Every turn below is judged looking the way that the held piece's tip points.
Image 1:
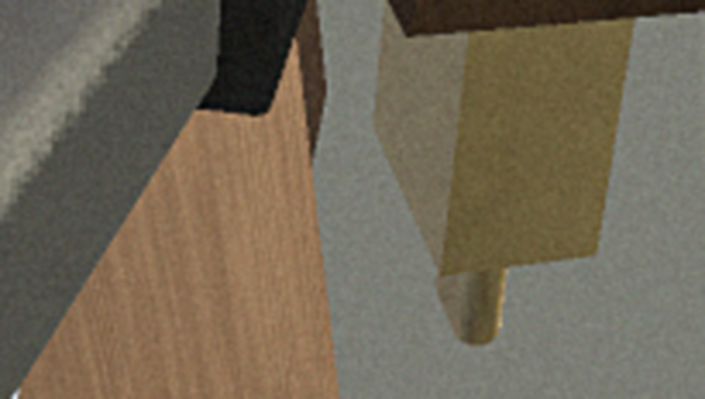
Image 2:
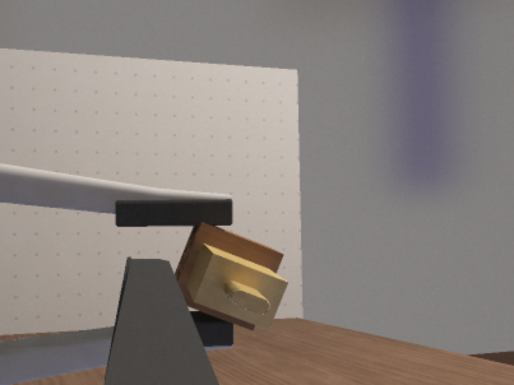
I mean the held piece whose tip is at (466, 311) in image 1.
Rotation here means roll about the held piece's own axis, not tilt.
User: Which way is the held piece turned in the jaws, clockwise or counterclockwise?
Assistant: Counterclockwise

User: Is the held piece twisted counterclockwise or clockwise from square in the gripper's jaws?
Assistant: Counterclockwise
